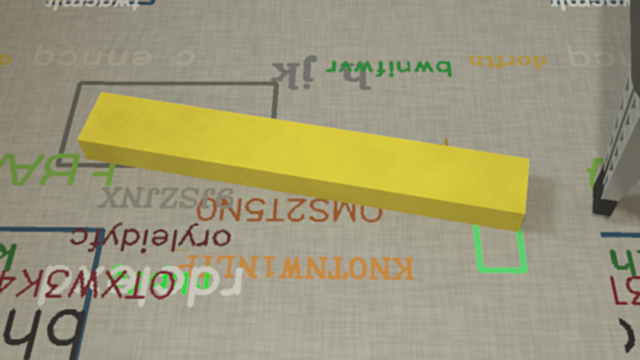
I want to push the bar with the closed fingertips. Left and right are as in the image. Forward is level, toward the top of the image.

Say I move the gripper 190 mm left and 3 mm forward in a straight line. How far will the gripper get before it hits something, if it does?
About 33 mm
